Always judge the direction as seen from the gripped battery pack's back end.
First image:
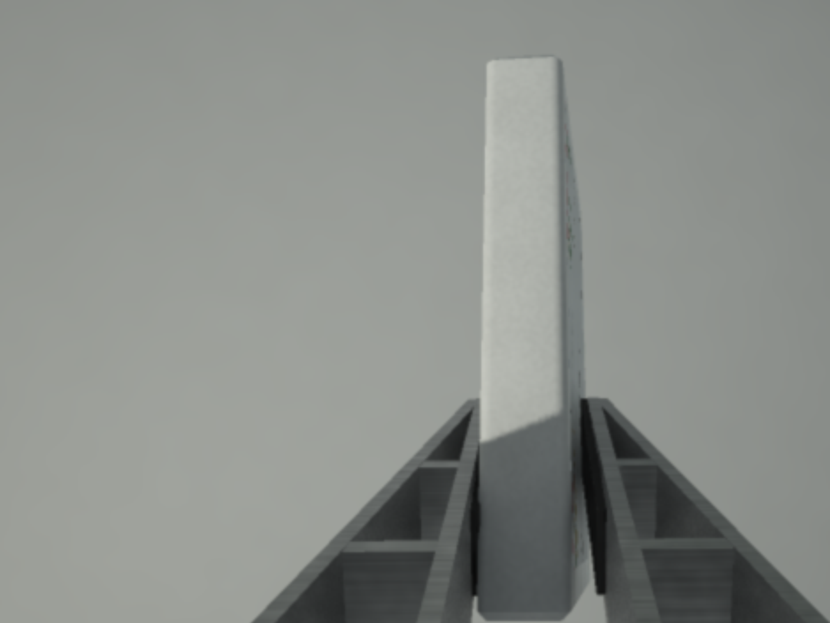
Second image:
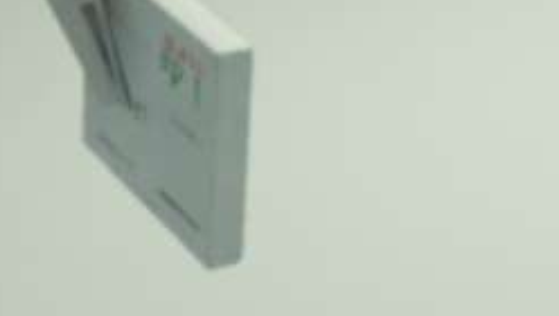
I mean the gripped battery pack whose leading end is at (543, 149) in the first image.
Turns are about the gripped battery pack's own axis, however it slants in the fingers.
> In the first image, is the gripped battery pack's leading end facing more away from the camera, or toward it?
Away
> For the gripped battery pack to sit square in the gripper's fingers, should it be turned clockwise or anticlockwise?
Clockwise
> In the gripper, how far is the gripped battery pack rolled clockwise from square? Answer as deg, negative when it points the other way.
-6
